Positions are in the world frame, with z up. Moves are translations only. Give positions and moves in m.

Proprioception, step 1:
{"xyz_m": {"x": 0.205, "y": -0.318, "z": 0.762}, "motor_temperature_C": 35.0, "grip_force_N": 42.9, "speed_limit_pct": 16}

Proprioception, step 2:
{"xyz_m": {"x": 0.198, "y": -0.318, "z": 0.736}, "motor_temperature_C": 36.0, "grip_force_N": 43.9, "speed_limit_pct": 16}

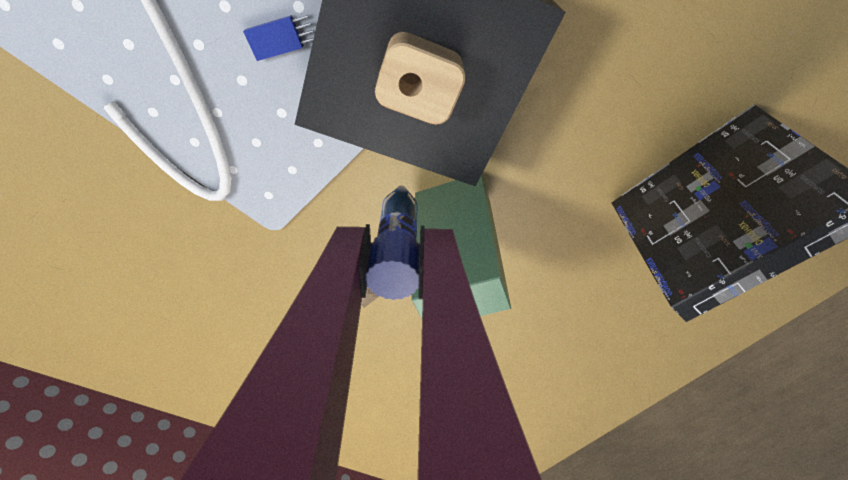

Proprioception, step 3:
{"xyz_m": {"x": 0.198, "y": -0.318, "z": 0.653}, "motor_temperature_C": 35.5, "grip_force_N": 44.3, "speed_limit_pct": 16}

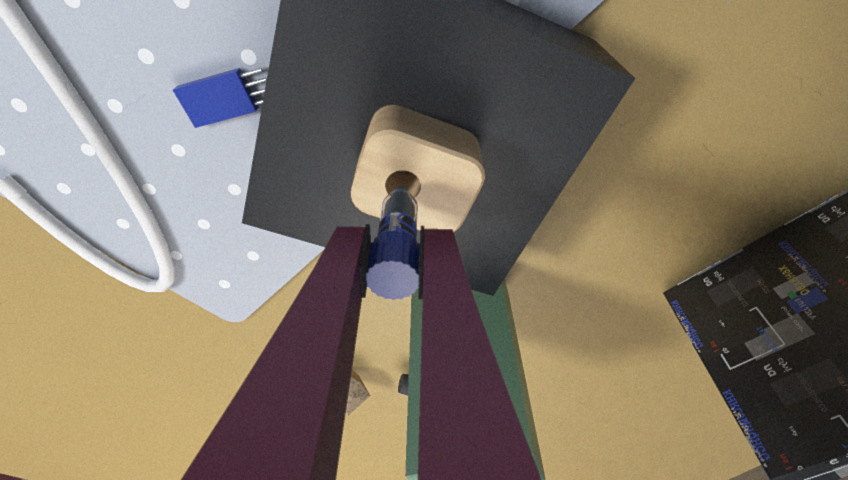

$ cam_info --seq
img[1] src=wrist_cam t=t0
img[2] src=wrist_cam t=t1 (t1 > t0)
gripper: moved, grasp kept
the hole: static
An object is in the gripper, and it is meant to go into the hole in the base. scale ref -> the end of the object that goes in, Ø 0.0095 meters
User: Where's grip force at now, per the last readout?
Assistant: 44.3 N

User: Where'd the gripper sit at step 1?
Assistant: {"x": 0.205, "y": -0.318, "z": 0.762}

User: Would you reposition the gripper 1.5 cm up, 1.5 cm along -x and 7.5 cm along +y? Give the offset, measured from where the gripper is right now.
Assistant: {"x": -0.015, "y": 0.075, "z": 0.015}
